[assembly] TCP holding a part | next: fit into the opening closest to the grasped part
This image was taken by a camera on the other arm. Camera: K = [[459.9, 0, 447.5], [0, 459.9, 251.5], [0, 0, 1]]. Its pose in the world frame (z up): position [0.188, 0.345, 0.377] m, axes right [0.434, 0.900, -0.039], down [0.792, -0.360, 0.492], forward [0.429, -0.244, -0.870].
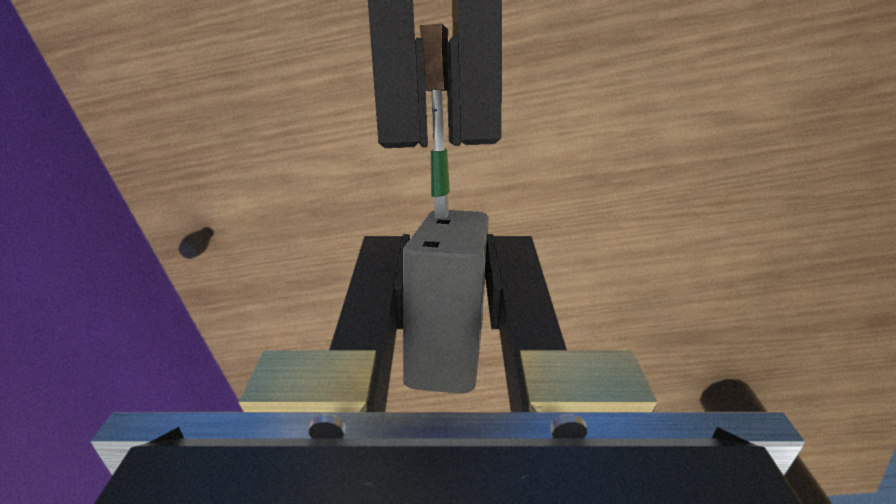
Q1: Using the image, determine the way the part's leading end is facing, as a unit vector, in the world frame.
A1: [0.90, -0.39, 0.22]
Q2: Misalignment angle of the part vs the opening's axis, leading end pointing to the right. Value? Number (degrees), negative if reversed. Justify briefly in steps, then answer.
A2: Leading end at (441,217)
30 mm back along its center line: (436,96)
If it were straight, that would be at (444,96)
The difference has a component of 7.9 px to the left
At about 4.12 px/mm, that's 7.9 / 4.12 = 1.9 mm
Its tail end leans asin(1.9 / 30) = 4° that way, so its leading end points to the right
Answer: 4
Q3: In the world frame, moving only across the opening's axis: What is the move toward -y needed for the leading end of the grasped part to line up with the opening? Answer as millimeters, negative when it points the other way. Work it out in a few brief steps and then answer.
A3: Move to the right ≈ 0.5 mm, along [0.46, 0.89, -0.04]
Move away from the viewer ≈ -0.9 mm, along [0.17, -0.13, -0.98]
y: 0.5 × 0.89 + -0.9 × -0.13 = 0.6 mm
Answer: -0.6
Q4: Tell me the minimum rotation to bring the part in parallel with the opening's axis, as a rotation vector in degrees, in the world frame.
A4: [1, 0, -4]
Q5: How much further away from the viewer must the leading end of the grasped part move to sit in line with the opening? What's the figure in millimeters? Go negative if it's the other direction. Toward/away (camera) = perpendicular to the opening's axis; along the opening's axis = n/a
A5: -0.9
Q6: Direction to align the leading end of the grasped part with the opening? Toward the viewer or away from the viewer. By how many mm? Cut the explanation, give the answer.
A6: toward, 0.9 mm
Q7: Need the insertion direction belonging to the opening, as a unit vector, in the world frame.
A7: [0.87, -0.44, 0.21]
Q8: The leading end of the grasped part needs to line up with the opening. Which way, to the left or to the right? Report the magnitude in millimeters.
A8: right, 0.5 mm
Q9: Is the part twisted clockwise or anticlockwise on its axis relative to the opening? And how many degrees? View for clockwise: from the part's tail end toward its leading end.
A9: Hard to tell from this view: probably between 18° clockwise and 9° anticlockwise. A closer look or another angle would help.
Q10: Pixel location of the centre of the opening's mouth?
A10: (443,221)
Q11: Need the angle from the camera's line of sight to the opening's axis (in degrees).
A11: 76°
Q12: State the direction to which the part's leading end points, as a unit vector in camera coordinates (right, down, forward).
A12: [0.03, 0.96, 0.29]
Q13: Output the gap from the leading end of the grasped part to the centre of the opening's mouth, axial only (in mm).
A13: 1.0 mm
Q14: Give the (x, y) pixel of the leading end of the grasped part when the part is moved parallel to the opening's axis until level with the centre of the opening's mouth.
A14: (441,220)
